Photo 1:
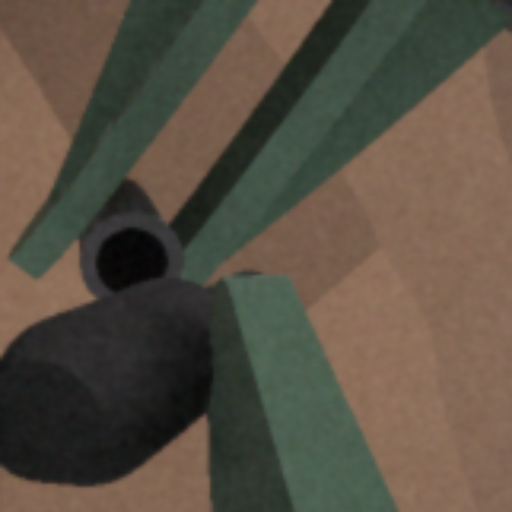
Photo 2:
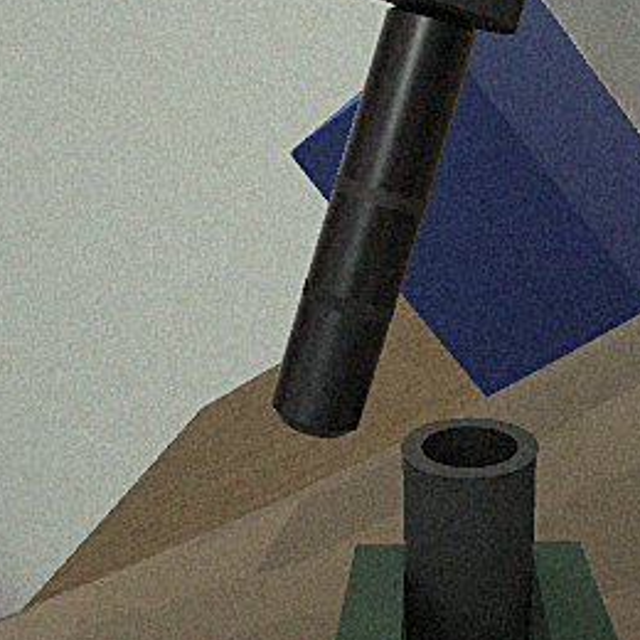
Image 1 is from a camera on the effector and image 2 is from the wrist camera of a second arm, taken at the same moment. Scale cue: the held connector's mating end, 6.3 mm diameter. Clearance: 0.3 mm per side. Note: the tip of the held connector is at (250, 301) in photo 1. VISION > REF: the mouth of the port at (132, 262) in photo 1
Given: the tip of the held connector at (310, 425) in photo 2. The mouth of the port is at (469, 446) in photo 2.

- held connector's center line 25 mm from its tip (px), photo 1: (185, 339)
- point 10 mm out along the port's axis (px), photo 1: (137, 278)
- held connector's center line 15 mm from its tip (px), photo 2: (372, 222)
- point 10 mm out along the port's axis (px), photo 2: (470, 320)
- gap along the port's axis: 3.5 mm
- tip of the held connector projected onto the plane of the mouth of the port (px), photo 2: (312, 469)
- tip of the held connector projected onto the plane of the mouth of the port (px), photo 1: (245, 295)

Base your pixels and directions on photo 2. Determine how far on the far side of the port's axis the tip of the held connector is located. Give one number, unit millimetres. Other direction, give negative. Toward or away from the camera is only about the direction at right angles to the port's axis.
-3.2

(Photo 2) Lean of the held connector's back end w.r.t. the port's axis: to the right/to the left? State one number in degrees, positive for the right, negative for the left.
+18

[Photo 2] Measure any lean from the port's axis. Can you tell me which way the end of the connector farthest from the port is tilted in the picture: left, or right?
Right

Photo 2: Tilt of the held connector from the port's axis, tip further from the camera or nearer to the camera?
nearer

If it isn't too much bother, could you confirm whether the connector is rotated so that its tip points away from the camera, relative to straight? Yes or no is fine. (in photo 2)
No

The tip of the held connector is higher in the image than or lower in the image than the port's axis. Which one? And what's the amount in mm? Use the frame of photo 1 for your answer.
lower, 3.7 mm

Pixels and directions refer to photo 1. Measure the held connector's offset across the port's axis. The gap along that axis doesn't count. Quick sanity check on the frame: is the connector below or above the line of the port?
Below
